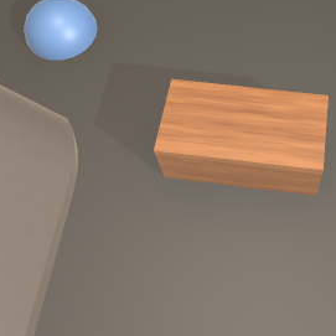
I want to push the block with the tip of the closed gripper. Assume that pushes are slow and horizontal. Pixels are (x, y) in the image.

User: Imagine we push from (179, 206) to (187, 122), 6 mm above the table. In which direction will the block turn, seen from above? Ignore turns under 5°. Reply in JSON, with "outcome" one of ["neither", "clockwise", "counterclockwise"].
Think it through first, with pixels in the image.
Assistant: In the image, it goes mostly up.
The center of mass is at (244, 137). Projected to the push's height, it's at (244, 147).
The push's line passes left of the center of mass.
Pushing up, left of the center of mass, turns it clockwise.
Answer: {"outcome": "clockwise"}
